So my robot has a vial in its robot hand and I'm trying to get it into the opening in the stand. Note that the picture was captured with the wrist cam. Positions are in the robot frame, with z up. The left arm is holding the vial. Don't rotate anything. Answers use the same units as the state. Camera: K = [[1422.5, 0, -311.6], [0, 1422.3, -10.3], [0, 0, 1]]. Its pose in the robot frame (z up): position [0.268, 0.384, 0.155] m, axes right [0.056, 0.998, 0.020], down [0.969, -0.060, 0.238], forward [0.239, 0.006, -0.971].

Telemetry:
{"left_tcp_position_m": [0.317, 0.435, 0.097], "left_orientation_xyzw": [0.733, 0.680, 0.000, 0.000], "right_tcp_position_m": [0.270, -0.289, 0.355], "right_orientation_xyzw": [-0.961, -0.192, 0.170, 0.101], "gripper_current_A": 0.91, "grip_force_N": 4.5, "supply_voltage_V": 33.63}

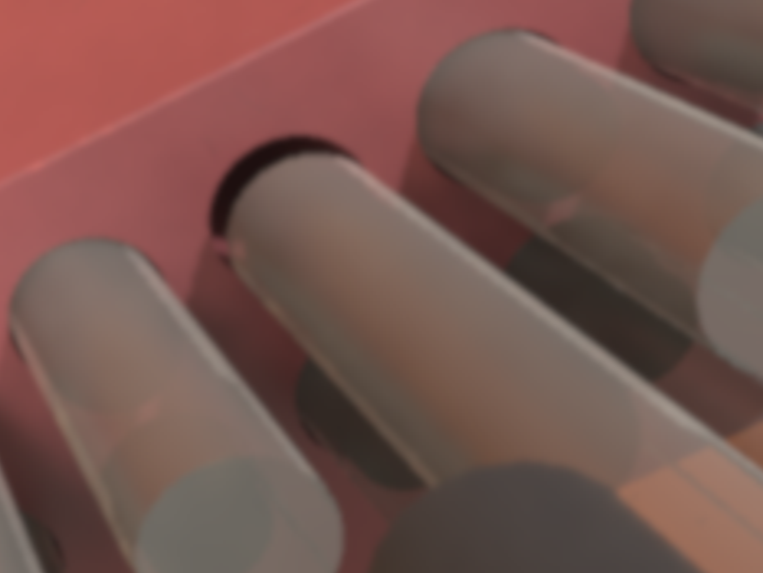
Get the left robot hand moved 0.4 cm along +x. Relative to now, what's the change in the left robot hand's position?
[0.004, 0.000, 0.000]
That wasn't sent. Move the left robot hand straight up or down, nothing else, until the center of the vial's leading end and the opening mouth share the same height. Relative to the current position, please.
[0.000, 0.000, -0.003]
